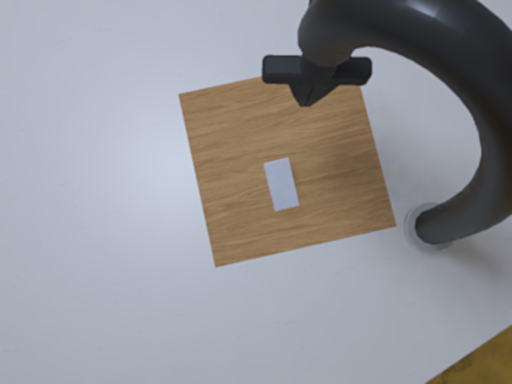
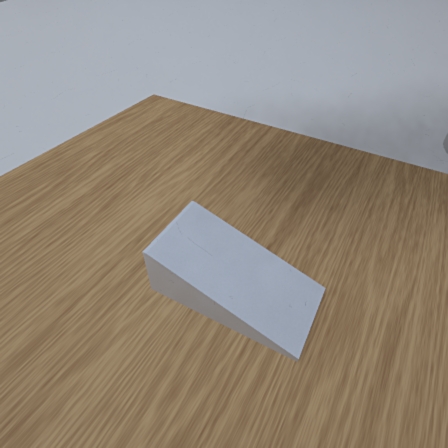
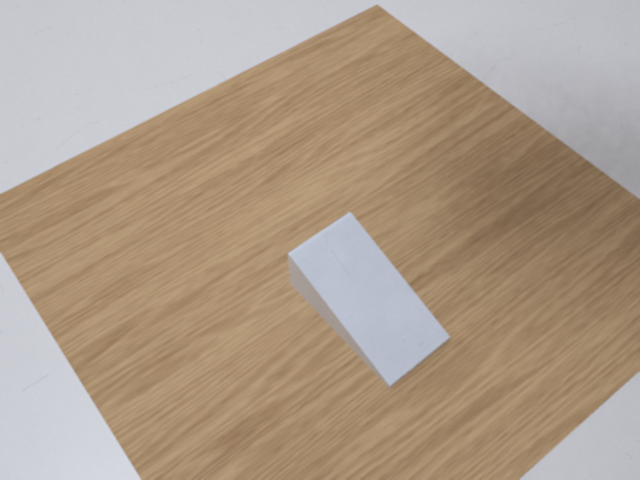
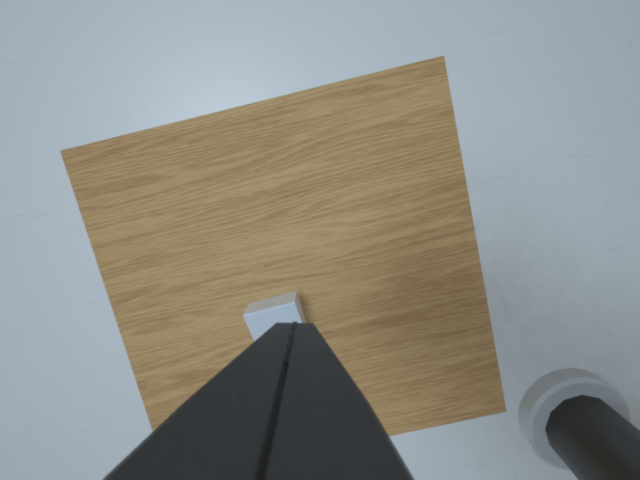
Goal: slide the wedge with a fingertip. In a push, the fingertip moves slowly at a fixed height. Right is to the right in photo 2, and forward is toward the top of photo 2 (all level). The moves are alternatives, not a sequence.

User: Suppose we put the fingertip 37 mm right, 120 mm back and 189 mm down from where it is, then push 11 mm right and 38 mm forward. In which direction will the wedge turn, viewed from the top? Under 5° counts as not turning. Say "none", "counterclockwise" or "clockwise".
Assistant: counterclockwise

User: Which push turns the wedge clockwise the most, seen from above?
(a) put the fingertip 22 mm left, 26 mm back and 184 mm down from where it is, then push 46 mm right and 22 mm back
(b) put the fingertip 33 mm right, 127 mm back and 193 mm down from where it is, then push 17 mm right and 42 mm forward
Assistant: (a)

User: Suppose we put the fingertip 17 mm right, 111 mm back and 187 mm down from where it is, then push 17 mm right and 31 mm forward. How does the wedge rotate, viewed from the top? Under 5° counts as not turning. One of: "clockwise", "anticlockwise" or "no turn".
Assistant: no turn

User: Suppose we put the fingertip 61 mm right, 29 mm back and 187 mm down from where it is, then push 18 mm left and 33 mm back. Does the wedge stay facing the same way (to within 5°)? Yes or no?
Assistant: Yes

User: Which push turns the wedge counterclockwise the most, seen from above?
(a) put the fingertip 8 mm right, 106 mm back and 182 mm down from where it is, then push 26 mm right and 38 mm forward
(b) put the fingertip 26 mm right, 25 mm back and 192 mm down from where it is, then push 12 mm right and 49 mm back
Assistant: (b)

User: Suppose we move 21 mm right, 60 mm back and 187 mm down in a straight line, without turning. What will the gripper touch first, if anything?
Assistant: The wedge
